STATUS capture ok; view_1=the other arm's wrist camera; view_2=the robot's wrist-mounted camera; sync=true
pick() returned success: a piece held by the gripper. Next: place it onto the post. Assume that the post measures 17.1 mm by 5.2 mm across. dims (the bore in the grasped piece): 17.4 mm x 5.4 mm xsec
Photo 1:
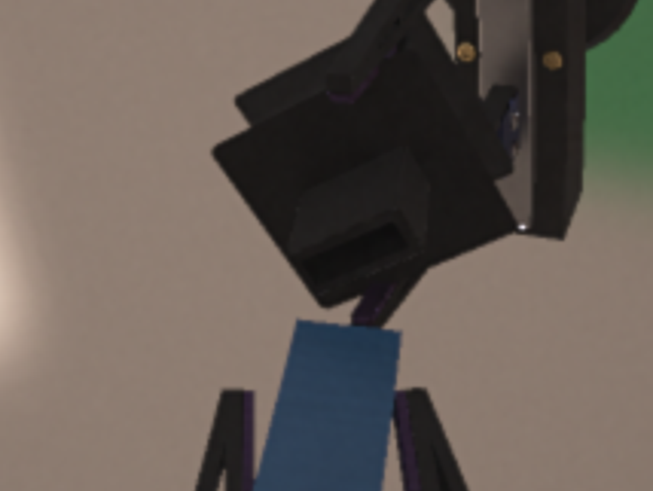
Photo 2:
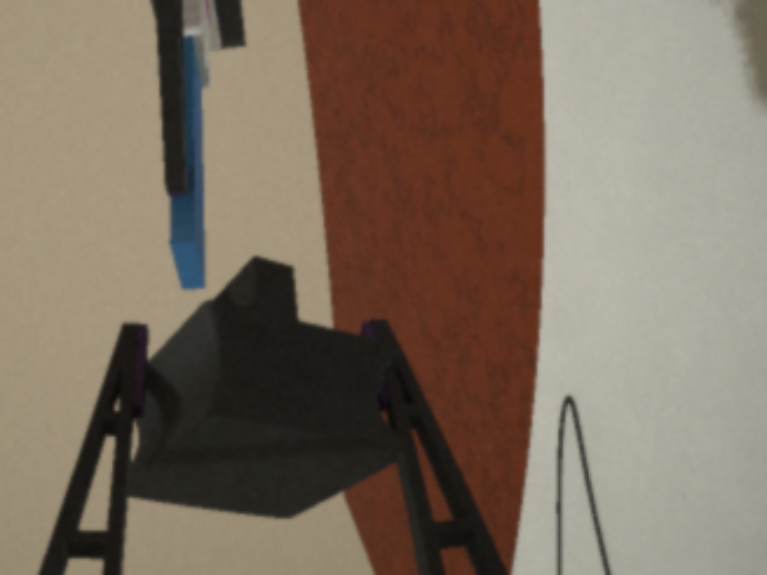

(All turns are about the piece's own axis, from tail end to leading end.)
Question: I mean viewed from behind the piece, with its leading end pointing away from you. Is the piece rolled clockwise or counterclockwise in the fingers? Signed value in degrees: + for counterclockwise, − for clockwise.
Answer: -26.1
